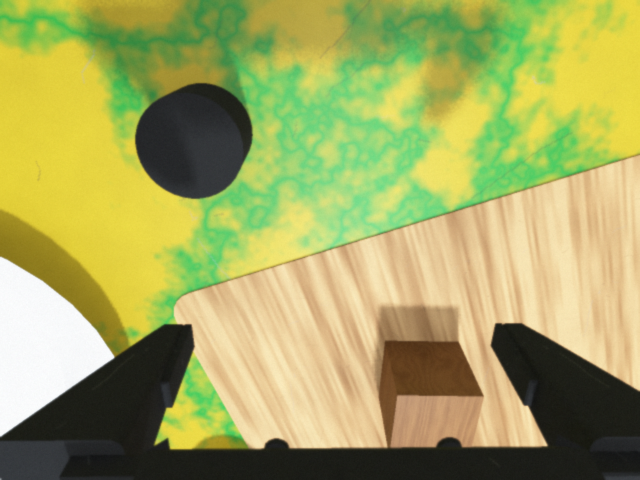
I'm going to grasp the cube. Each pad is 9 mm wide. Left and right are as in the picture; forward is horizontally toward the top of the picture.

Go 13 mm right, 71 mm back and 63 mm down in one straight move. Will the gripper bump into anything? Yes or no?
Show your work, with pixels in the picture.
Path of the gripper's tip: (343, 334) to (358, 371)
Height above the table: 86 mm to 23 mm
After 87 mm, a finger hits the cube at (467, 396).
Answer: Yes
